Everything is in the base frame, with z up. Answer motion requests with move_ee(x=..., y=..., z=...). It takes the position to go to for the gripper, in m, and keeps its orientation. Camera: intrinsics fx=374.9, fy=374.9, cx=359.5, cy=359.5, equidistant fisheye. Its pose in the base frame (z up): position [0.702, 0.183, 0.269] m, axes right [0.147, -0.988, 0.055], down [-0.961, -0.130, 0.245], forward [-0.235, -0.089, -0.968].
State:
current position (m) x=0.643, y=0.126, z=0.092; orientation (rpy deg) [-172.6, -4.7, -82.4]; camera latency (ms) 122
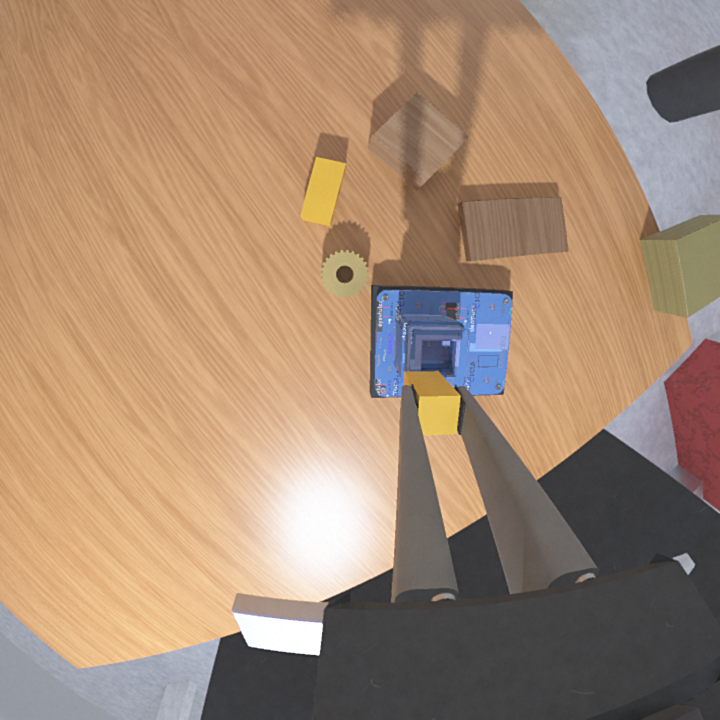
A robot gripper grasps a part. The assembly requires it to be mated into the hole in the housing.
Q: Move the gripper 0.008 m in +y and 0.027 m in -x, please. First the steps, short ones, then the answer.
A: Now at x=0.643, y=0.126, z=0.092
Move by x=-0.027, y=0.008, z=0.000
x: 0.643 - 0.027 = 0.616
y: 0.126 + 0.008 = 0.134
z: 0.092 + 0.000 = 0.092
=> move_ee(x=0.616, y=0.134, z=0.092)
